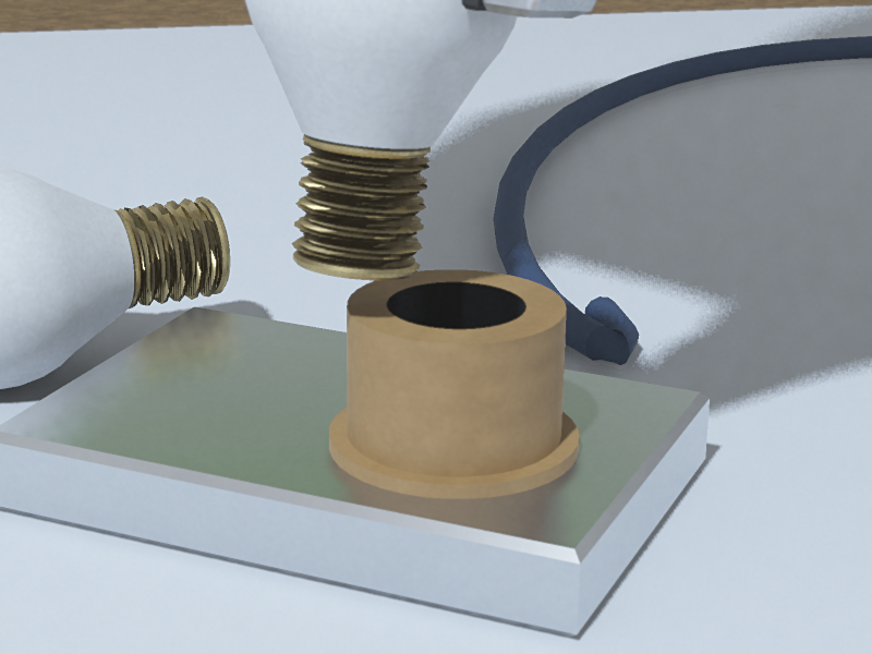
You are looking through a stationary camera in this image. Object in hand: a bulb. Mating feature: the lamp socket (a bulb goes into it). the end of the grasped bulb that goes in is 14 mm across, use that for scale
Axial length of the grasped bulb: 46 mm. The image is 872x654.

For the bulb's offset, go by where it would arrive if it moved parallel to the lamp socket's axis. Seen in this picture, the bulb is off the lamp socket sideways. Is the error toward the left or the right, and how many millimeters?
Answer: Toward the left, 11 mm
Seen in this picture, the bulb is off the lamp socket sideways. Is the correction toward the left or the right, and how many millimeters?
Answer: Toward the right, 11 mm
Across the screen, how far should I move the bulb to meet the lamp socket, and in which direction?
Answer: 11 mm to the right
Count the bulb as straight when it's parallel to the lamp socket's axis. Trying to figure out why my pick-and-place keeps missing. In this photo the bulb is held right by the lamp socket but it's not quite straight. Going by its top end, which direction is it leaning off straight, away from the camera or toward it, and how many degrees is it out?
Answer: Away from the camera, 7°
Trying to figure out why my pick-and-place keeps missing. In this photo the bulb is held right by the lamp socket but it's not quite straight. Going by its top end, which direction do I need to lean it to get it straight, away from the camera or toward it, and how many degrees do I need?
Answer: Toward the camera, 7°
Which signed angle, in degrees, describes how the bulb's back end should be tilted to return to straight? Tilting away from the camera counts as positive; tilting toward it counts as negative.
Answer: -7°
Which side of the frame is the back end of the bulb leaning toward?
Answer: Right
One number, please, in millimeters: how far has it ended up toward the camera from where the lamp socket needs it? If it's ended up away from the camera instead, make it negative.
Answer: +2 mm
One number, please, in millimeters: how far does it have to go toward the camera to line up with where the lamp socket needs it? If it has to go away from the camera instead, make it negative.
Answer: -2 mm
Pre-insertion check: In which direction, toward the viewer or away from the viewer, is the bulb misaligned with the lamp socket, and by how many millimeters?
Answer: Toward the viewer, 2 mm
